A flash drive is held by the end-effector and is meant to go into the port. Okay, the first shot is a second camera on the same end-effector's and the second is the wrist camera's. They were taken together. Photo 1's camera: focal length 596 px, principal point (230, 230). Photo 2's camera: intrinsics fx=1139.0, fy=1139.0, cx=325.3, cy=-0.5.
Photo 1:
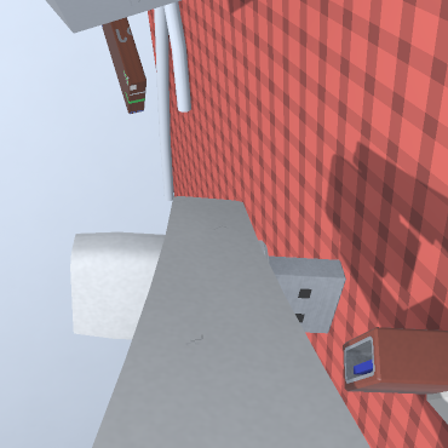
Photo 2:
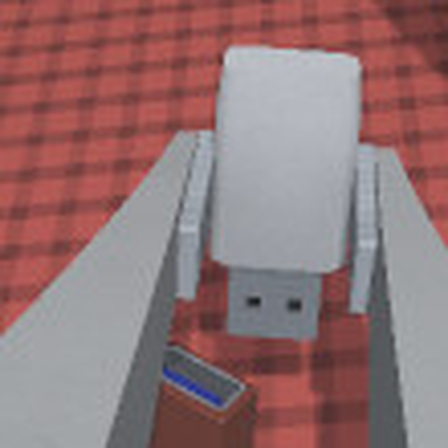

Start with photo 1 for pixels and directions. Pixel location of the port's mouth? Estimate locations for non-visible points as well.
(358, 360)
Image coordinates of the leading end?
(334, 297)
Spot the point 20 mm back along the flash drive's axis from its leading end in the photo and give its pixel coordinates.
(207, 291)
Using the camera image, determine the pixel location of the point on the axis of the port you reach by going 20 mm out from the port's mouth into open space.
(236, 355)
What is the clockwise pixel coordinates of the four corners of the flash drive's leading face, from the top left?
(340, 259), (346, 278), (328, 334), (323, 313)
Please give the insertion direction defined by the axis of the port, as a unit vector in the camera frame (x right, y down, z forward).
[0.99, 0.07, 0.13]
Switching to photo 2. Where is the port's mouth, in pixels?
(194, 376)
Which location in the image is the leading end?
(271, 327)
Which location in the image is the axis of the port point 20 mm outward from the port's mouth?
(201, 250)
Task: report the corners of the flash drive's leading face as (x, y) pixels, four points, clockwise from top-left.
(228, 313), (316, 320), (316, 342), (225, 335)
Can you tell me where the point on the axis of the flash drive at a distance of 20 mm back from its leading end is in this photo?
(281, 201)
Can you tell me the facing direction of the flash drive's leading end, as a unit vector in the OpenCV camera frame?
[-0.08, 0.92, 0.38]
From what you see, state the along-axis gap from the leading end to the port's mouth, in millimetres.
5.5 mm
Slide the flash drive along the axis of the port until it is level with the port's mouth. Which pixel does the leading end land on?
(269, 360)
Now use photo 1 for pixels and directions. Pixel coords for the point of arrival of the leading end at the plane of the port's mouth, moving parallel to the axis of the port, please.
(368, 299)
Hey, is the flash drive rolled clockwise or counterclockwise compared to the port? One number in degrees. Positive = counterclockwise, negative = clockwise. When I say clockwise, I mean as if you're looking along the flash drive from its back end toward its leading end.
32.2
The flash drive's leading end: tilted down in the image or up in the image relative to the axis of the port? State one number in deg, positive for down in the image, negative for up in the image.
-0.4
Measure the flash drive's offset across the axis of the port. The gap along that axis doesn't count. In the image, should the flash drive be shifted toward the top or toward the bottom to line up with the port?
Toward the bottom
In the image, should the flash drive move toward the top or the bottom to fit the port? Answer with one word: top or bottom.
bottom
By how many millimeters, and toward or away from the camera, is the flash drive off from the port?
4.1 mm toward the camera.
